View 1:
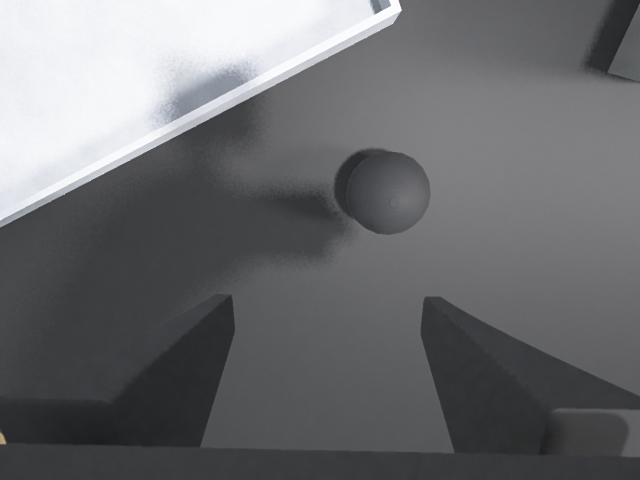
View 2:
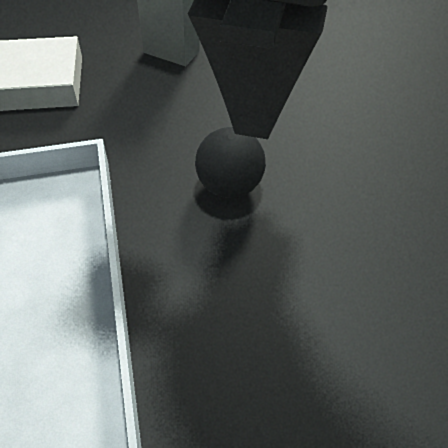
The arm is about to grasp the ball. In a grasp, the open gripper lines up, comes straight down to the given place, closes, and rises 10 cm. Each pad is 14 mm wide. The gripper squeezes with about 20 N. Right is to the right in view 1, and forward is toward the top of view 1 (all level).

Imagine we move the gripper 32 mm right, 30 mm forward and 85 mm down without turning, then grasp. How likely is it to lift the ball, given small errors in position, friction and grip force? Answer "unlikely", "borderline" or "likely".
likely

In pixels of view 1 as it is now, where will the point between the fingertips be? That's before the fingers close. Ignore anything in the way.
(388, 179)

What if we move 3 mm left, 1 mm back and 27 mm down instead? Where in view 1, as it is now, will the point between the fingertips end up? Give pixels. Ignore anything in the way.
(318, 279)

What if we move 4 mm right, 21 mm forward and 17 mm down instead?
(340, 235)
